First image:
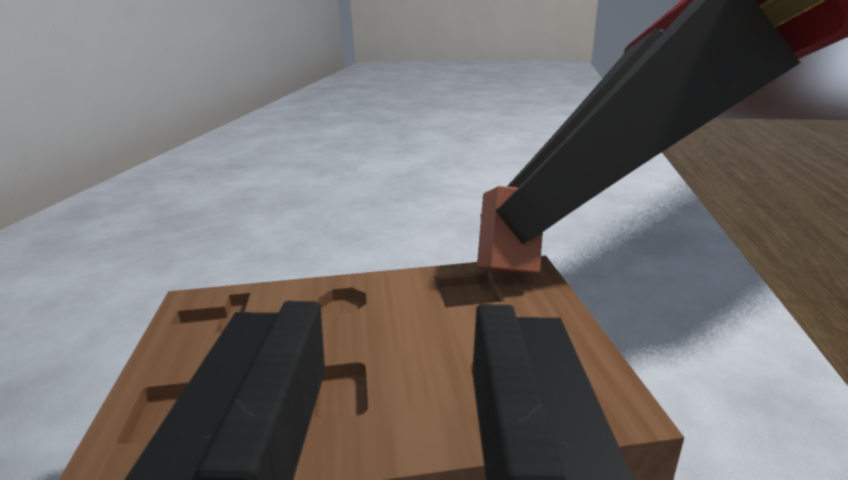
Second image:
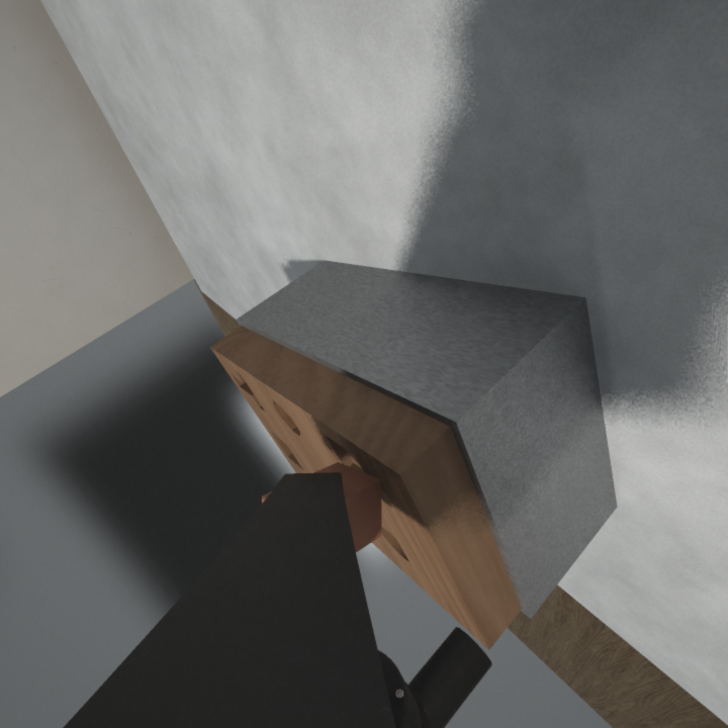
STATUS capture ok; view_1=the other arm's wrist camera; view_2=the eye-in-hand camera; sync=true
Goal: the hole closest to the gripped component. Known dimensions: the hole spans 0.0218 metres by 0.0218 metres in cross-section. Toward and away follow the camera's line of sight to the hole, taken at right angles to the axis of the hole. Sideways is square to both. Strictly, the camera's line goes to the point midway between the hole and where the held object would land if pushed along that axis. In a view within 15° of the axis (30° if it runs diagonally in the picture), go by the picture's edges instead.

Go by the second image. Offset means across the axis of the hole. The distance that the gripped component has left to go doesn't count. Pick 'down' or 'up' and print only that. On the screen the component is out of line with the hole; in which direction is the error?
down
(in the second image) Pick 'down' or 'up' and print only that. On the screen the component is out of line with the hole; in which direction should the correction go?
up
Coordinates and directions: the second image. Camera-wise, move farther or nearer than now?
Farther
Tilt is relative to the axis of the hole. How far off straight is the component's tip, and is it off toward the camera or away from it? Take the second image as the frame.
29°, away from the camera
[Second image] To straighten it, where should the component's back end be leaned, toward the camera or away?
It should be leaned away from the camera.
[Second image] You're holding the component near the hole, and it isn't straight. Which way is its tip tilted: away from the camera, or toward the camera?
away
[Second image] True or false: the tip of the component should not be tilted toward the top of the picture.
False
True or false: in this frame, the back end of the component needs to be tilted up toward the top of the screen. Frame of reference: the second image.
False
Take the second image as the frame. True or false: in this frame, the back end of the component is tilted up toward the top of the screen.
True
